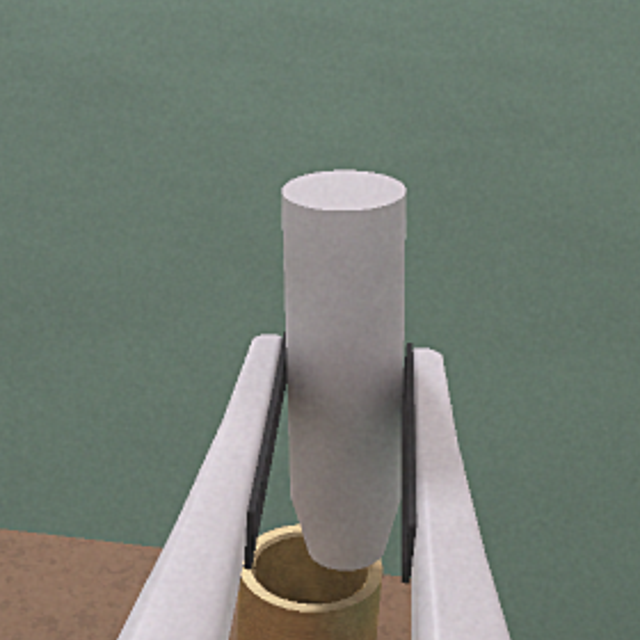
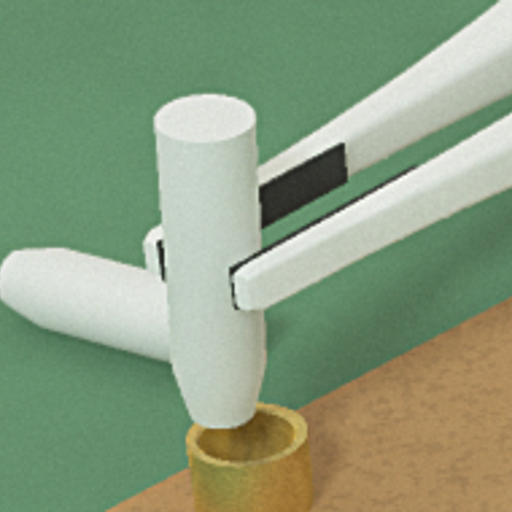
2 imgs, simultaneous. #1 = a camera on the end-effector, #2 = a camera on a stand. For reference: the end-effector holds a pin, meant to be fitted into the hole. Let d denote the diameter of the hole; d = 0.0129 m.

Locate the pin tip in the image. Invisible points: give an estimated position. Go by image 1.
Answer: [346, 546]
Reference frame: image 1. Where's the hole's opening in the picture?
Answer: [311, 565]
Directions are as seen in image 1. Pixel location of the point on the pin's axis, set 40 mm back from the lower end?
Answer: [344, 214]
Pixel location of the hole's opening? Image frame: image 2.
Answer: [246, 434]
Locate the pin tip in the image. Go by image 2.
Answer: [222, 410]
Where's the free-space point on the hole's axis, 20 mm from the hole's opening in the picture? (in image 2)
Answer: [231, 300]
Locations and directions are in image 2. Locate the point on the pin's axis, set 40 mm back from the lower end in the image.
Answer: [206, 137]
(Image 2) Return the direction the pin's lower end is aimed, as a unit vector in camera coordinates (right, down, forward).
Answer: [0.03, 0.76, 0.65]
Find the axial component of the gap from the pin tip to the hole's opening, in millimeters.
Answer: 2.5 mm
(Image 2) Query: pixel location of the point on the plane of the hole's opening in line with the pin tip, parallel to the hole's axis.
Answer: [224, 427]
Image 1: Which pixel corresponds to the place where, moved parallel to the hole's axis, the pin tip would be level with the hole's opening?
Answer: [345, 565]
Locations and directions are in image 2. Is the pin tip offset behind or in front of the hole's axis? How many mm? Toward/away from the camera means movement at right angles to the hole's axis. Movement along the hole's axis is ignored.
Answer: behind, 2.6 mm
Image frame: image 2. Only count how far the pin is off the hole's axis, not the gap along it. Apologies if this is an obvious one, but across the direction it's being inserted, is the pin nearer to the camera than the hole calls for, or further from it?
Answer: further
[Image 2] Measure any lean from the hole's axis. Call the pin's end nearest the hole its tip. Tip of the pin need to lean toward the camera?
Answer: Yes
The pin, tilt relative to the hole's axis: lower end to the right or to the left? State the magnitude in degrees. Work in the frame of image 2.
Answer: left, 3°
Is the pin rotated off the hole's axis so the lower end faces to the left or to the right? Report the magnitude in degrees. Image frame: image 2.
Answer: left, 3°
